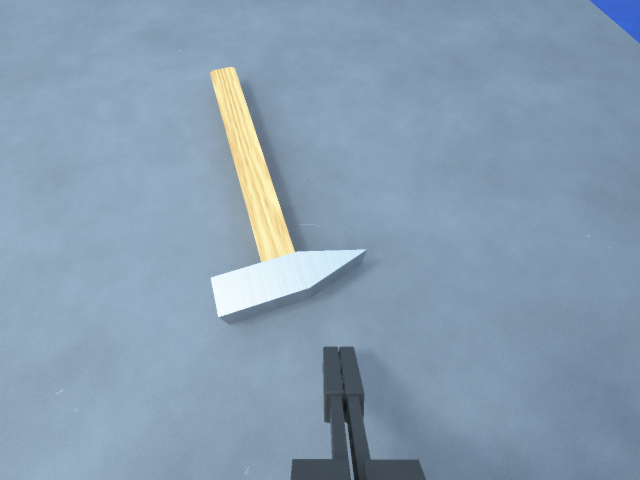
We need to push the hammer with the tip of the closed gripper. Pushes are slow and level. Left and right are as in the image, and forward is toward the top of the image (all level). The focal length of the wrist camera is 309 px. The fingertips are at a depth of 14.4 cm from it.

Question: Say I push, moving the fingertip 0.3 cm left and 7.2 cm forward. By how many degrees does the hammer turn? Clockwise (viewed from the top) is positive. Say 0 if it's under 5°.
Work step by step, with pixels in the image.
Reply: The push goes from (338, 358) to (329, 223).
In the image, it goes mostly up.
The center of mass is at (276, 265).
The push's line passes right of the center of mass.
Pushing up, right of the center of mass, turns it counterclockwise.
Answer: -35

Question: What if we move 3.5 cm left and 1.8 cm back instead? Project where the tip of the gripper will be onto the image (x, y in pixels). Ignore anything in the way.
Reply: (259, 402)

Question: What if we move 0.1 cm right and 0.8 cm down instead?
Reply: (339, 360)
